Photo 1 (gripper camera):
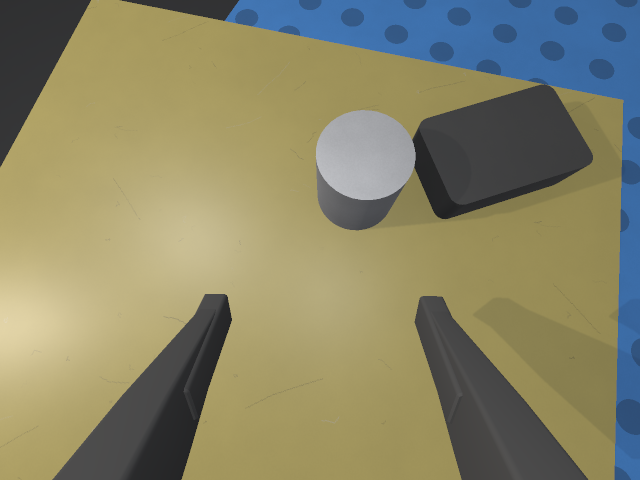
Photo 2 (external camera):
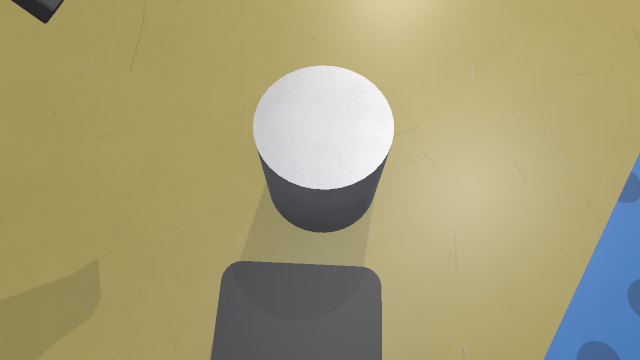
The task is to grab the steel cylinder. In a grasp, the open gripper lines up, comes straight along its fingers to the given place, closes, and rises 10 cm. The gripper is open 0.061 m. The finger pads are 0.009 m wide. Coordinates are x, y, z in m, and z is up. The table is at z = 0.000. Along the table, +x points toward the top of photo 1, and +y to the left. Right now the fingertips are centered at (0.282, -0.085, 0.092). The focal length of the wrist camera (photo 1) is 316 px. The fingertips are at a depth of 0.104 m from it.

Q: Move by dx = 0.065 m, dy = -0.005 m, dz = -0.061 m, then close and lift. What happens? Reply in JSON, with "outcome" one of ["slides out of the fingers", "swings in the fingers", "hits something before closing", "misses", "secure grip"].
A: {"outcome": "hits something before closing"}

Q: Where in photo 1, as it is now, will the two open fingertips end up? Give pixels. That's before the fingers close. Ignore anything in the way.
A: (278, 193) and (386, 194)

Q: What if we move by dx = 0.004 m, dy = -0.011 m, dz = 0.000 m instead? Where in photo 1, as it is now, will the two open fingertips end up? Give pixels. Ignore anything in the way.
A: (265, 294) and (450, 296)

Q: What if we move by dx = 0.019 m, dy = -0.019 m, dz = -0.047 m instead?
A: (299, 271) and (425, 272)
